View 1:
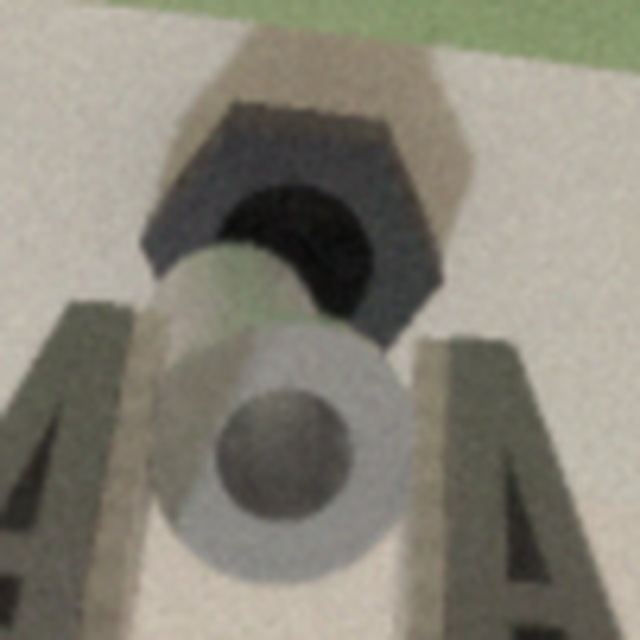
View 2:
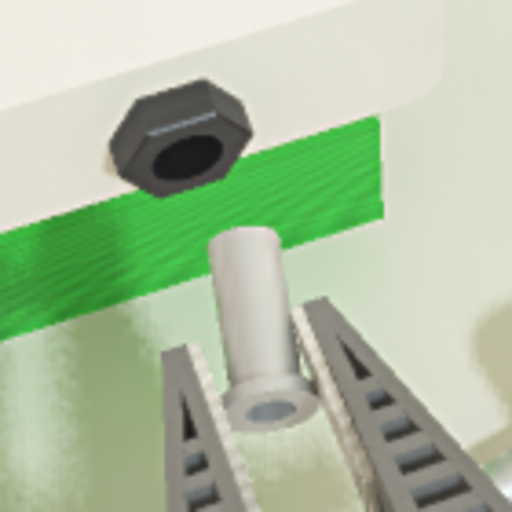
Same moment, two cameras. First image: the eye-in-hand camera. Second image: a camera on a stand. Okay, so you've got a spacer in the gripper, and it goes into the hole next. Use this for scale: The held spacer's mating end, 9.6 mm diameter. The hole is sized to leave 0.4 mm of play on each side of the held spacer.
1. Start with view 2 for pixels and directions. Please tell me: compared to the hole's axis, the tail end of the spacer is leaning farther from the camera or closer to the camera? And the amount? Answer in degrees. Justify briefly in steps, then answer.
If it were straight, the spacer would be seen about 61° from end-on
It's seen about 64° from end-on
Its tail end leans 64 - 61 = 3° farther from the camera, so its tip points closer to the camera
Answer: 3° farther
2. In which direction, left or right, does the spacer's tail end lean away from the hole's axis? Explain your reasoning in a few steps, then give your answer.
Tip at (243, 243)
20 mm back along its center line: (266, 387)
If it were straight, that would be at (291, 376)
The difference has a component of 27.1 px left
At about 7.87 px/mm, that's 27.1 / 7.87 = 3.4 mm
Its tail end leans asin(3.4 / 20) = 10° that way, so its tip points right
Answer: Left
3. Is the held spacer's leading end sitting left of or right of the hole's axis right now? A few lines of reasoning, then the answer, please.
Tip at (243, 243), hole at (187, 158)
Gap along the axis ≈ 14.7 mm
Pushed straight in, it lands at (209, 152)
Its miss has a component of 22.7 px right
Scale that way ≈ 7.36 px/mm
Offset = 22.7 / 7.36 = 3.1 mm
Answer: Right
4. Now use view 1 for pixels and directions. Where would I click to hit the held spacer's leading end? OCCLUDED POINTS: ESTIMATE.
(228, 328)
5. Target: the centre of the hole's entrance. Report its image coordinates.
(291, 263)
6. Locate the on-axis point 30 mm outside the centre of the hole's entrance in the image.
(272, 436)
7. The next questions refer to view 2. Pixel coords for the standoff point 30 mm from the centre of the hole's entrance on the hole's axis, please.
(256, 350)
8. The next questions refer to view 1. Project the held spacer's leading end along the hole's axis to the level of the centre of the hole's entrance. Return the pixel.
(242, 254)
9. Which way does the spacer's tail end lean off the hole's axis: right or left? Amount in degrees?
9° right
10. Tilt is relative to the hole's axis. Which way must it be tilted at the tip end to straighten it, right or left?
right
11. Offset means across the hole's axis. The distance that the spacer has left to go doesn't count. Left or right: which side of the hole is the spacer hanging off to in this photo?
left
